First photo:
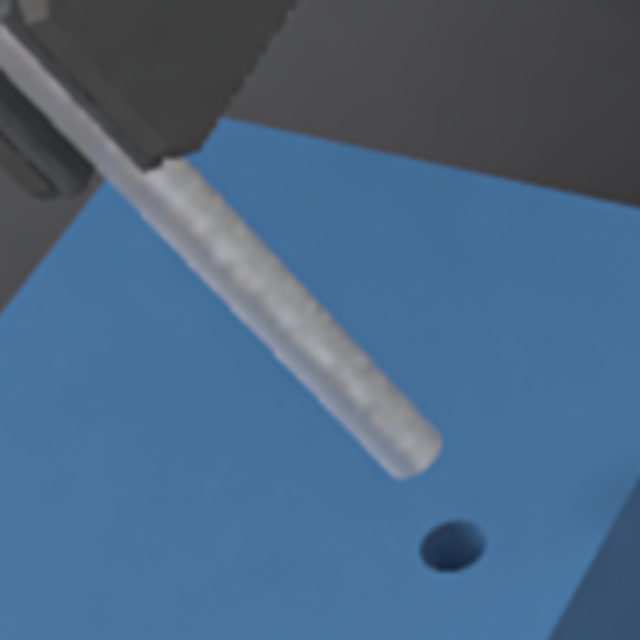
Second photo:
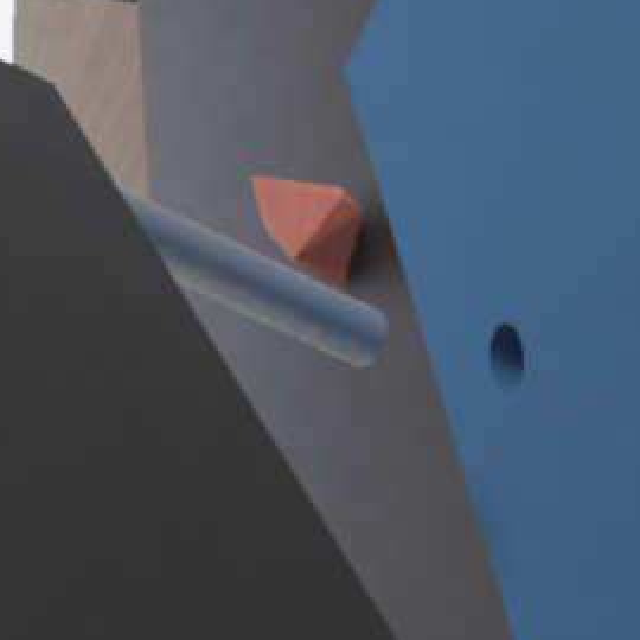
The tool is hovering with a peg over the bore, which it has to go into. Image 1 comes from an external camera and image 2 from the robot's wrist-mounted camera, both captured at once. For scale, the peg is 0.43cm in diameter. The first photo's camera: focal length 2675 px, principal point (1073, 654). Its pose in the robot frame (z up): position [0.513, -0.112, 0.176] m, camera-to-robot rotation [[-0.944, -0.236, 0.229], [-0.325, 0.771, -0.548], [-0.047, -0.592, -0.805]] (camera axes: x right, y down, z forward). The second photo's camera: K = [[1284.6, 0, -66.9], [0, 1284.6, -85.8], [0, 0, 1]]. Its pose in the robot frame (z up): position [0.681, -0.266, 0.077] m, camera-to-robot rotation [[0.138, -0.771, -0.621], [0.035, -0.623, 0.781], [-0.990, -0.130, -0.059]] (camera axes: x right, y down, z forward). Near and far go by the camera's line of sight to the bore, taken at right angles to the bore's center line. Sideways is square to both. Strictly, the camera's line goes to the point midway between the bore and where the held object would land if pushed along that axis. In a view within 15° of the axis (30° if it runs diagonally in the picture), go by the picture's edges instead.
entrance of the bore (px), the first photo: (453, 546)
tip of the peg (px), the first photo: (414, 453)
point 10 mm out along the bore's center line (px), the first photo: (420, 457)
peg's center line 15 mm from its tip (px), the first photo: (283, 313)
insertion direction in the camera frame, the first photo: [0.05, 0.59, 0.80]
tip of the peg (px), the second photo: (367, 337)
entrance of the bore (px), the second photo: (506, 357)
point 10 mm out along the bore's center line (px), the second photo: (376, 342)
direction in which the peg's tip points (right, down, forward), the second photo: [0.87, 0.45, 0.19]
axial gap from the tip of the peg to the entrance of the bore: 10.7 mm
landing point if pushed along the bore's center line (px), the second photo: (506, 353)
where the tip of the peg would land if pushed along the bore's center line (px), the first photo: (450, 548)
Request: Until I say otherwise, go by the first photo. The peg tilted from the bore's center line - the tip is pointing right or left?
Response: right
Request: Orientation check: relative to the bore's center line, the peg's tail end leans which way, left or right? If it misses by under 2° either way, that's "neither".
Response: left
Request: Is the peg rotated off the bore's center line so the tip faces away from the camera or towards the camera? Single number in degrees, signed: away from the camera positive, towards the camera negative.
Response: -9.6
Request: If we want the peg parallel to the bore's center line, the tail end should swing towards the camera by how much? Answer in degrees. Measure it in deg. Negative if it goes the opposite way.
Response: 9.6
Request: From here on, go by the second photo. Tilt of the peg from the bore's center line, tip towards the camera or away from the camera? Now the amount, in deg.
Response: 13.4° away
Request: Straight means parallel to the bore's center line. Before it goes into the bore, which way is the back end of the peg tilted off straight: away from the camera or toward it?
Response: The back end is tilted 13.4° toward the camera.
